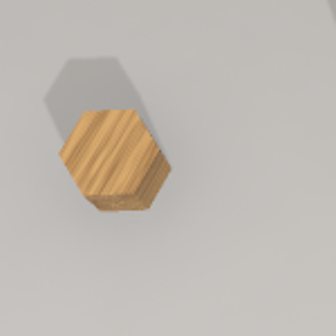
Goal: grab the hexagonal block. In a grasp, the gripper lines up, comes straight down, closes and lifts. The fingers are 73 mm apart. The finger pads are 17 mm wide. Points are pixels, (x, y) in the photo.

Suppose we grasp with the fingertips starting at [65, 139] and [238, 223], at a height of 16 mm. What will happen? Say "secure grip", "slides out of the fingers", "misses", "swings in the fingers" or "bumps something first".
secure grip
